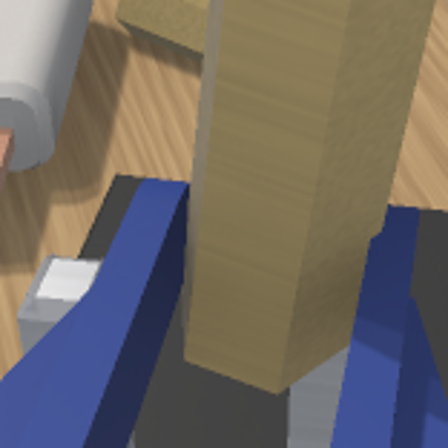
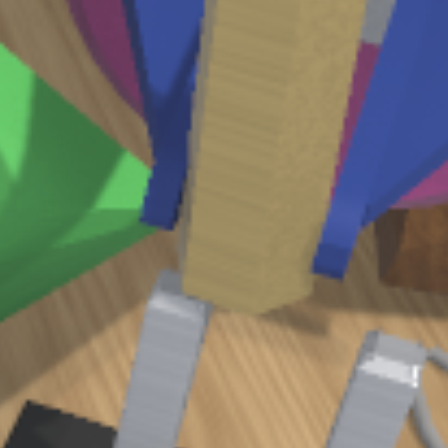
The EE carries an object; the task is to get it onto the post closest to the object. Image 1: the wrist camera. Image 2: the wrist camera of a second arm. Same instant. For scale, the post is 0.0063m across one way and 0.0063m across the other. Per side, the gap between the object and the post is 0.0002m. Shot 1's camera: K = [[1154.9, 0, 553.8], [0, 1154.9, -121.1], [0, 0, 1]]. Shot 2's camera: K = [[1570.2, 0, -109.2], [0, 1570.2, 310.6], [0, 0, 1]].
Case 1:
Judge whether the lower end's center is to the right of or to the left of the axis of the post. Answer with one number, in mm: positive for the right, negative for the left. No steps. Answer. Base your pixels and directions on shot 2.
5
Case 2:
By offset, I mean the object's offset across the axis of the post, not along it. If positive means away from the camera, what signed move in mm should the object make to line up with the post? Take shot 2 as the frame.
-2 mm
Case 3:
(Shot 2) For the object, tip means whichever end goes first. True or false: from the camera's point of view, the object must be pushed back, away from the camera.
False
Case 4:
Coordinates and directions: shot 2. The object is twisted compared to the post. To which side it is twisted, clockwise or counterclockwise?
Clockwise
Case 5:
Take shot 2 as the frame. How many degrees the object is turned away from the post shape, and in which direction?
12° clockwise
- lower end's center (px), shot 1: (267, 311)
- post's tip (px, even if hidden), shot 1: (336, 307)
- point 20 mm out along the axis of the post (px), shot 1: (347, 135)
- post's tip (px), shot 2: (184, 286)
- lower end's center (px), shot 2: (242, 273)
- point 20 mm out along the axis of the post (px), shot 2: (223, 130)
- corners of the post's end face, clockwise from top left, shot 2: (167, 264), (214, 278), (203, 308), (154, 293)
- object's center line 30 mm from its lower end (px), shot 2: (280, 18)
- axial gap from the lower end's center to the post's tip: 2 mm
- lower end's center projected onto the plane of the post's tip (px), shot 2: (238, 286)
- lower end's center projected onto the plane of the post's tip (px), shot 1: (267, 326)
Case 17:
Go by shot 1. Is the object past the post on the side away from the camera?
No
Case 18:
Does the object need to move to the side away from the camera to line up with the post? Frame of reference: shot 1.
Yes
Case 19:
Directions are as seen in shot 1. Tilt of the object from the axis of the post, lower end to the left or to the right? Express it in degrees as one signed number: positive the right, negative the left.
-5
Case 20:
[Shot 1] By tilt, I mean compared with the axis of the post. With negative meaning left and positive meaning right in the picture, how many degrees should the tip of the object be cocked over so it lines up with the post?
5°
